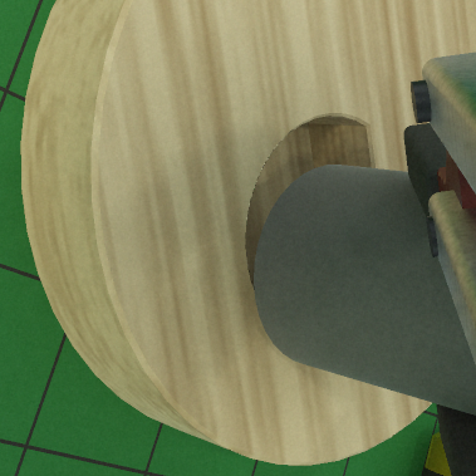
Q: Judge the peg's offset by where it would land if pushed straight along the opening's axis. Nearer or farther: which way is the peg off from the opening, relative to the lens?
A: Nearer

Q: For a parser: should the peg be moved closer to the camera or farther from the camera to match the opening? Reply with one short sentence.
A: It should be moved farther from the camera.

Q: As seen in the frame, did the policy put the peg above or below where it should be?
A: Below

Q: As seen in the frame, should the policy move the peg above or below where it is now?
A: Above

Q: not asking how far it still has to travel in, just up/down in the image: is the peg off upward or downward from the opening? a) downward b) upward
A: a
